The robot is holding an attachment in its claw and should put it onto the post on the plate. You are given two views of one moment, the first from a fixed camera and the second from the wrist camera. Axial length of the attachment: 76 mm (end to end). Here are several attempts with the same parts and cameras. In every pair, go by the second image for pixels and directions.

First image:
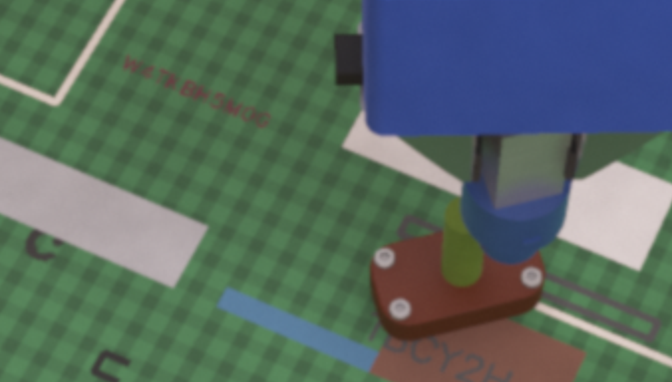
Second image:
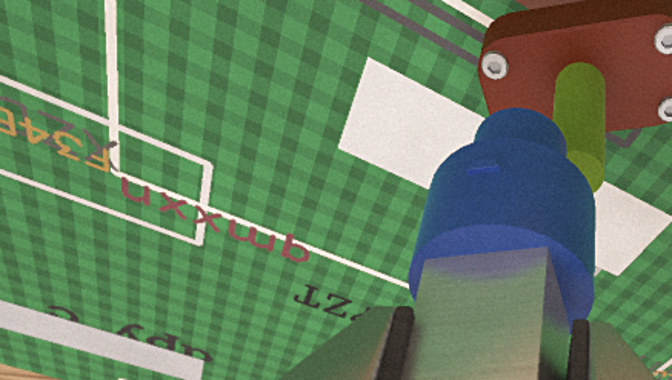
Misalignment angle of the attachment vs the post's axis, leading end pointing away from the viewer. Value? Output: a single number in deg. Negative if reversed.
0
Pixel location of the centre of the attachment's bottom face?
[520, 149]
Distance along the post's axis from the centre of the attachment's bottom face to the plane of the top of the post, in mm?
10 mm

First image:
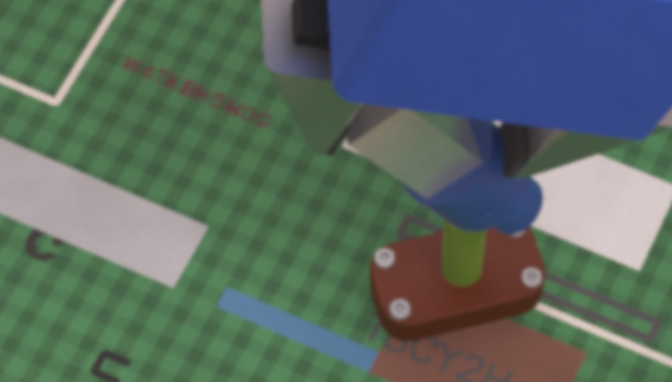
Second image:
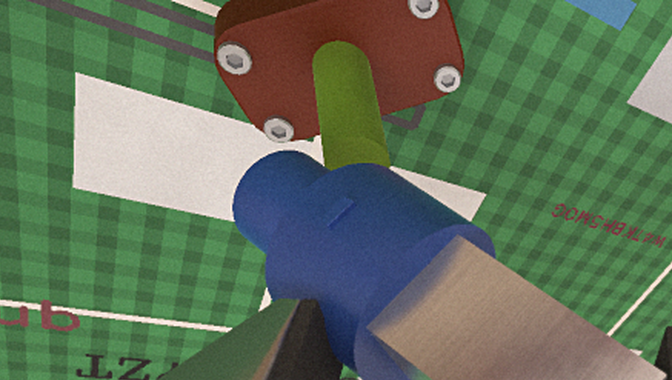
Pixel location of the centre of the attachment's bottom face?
[281, 199]
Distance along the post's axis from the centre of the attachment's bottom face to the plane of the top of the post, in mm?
14 mm
